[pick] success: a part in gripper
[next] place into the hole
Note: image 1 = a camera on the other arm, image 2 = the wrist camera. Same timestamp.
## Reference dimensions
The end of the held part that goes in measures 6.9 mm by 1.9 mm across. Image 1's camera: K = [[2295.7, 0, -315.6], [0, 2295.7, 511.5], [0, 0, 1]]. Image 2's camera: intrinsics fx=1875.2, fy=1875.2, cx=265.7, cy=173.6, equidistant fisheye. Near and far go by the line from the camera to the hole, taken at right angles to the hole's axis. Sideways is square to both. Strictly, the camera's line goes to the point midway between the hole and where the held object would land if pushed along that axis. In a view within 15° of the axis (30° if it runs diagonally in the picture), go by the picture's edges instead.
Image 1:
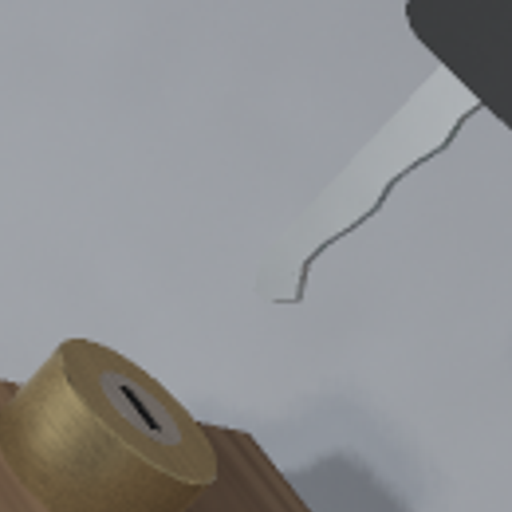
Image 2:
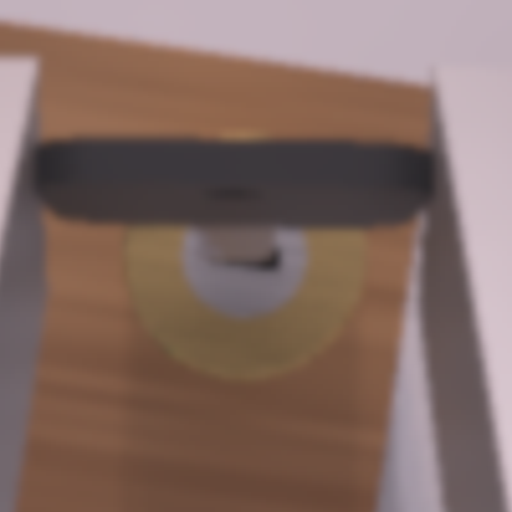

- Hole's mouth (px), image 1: (140, 408)
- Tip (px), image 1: (263, 297)
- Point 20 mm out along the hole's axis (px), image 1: (248, 293)
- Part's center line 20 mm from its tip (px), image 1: (380, 174)
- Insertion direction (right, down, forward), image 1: [-0.56, 0.68, 0.48]
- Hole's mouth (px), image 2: (244, 254)
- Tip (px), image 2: (233, 251)
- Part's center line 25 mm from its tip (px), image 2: (233, 222)
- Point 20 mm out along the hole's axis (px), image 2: (246, 235)
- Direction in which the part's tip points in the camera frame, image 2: [-0.02, 0.13, 0.99]
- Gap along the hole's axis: 20.6 mm
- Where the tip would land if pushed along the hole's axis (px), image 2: (233, 269)
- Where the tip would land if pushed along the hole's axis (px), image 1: (151, 415)

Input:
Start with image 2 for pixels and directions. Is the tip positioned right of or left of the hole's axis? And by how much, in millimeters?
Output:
1.2 mm left

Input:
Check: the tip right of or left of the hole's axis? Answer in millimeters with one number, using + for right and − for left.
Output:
-1.2

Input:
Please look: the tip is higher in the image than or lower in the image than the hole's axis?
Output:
Lower

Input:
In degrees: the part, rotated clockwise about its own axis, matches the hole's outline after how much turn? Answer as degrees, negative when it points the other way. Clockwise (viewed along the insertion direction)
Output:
8

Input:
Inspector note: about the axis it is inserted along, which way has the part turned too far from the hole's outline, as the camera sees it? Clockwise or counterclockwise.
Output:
counterclockwise

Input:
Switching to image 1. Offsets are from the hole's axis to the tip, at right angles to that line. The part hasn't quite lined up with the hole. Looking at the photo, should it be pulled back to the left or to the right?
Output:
It should be pulled back to the left.

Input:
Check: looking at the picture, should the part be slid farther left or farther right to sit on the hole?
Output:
Farther left
